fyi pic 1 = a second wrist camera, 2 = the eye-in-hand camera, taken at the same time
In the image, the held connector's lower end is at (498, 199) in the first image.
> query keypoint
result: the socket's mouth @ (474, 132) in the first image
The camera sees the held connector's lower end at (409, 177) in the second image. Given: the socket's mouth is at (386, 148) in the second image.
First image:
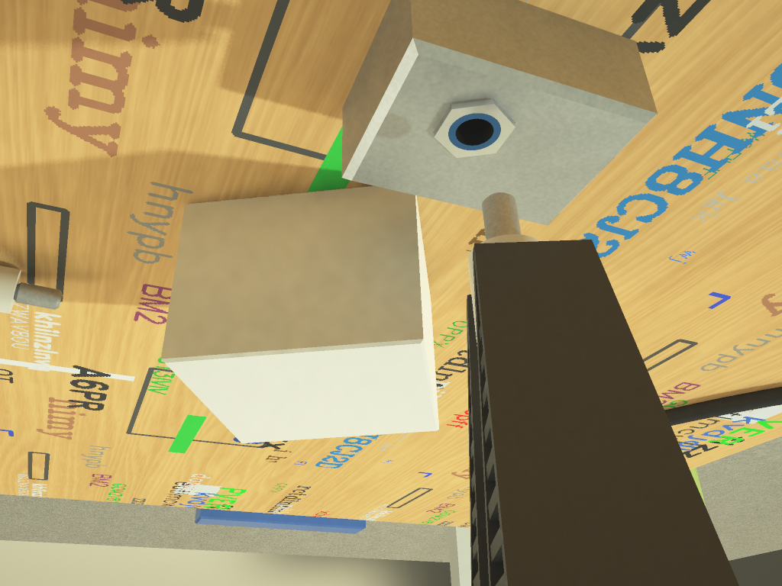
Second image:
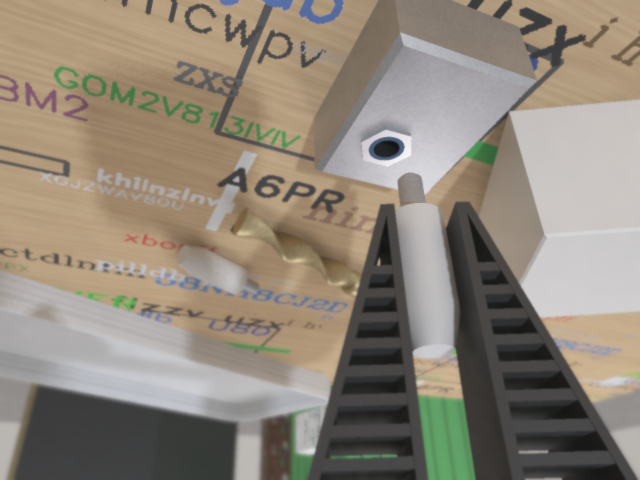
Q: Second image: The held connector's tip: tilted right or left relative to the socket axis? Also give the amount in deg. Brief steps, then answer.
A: Tip at (409, 177)
30 mm back along its center line: (426, 301)
If it were straight, that would be at (426, 301)
The difference has a component of 0.3 px right
At about 5.26 px/mm, that's 0.3 / 5.26 = 0.1 mm
Its back end leans asin(0.1 / 30) = 0° that way
Answer: 0 degrees
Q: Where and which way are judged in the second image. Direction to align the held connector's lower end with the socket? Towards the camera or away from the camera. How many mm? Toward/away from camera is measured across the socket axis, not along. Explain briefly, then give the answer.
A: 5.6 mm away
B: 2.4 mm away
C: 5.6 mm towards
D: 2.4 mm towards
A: The second image: tip at (409, 177), socket at (386, 148)
The first image: tip at (498, 199), socket at (474, 132)
Let g be the gap along the axis, d the offset away from the second image's camera, and s the offset to the right in the second image
s ≈ 4.3 mm
In the second image it looks 7.0 mm out along the axis: 0.77 g + 0.64 d - 0.01 s = 7.0
In the first image it looks 2.5 mm across the axis (right is positive): -1.0 d + 0.03 s = 2.5
Solving: g = 11.1 mm, d = -2.4 mm
Answer: B
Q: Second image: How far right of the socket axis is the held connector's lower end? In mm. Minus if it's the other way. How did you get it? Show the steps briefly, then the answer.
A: Tip at (409, 177), socket at (386, 148)
Gap along the axis ≈ 11.3 mm
Pushed straight in, it lands at (403, 139)
Its miss has a component of 18.3 px right
Scale that way ≈ 4.27 px/mm
Offset = 18.3 / 4.27 = 4.3 mm
Answer: 4.3
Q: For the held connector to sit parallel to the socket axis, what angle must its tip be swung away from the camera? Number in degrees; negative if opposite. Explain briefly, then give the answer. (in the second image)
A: Tip at (409, 177)
30 mm back along its center line: (426, 301)
If it were straight, that would be at (426, 301)
The difference has a component of 0.5 px towards the camera
At about 2.04 px/mm, that's 0.5 / 2.04 = 0.2 mm
Its back end leans asin(0.2 / 30) = 0° that way
Answer: 0
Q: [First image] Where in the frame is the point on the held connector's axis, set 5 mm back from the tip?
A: (501, 224)
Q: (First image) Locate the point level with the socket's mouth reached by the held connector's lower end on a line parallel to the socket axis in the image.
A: (491, 147)
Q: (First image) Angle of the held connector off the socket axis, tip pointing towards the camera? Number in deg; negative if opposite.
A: 0
